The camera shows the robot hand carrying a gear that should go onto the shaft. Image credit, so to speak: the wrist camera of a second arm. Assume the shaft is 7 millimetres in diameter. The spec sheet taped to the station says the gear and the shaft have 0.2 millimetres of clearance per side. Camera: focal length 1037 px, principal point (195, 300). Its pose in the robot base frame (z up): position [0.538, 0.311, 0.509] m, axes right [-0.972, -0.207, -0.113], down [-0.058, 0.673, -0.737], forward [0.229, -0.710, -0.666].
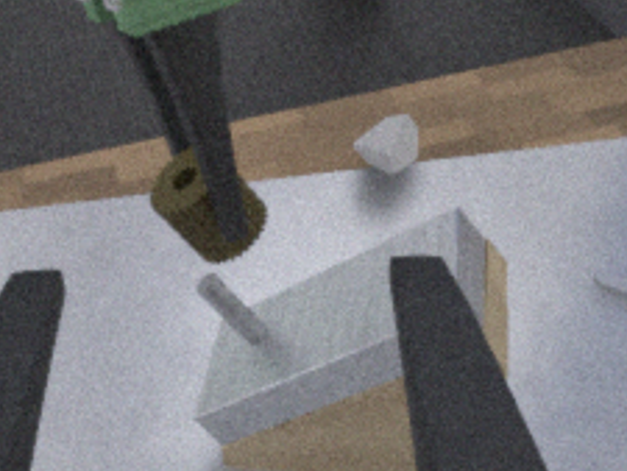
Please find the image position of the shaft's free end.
(205, 282)
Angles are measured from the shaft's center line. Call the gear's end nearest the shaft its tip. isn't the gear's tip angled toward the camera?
no
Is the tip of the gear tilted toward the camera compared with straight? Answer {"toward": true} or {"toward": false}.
{"toward": false}
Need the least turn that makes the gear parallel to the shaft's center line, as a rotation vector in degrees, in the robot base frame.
[10, 8, -7]
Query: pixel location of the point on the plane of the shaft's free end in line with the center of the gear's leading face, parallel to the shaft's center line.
(250, 249)
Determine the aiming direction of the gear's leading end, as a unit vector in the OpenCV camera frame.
[0.56, 0.53, 0.63]
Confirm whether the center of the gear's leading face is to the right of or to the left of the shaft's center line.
right
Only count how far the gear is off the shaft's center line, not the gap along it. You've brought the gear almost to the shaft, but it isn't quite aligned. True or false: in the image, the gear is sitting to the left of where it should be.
False
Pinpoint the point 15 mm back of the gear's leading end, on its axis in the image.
(201, 196)
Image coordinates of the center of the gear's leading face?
(232, 230)
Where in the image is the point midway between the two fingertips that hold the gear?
(218, 222)
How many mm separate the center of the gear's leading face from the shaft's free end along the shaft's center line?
7.6 mm
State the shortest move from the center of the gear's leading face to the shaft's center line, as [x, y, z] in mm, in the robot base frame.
[12.3, 4.8, -8.5]
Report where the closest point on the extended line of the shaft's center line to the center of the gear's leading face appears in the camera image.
(187, 263)
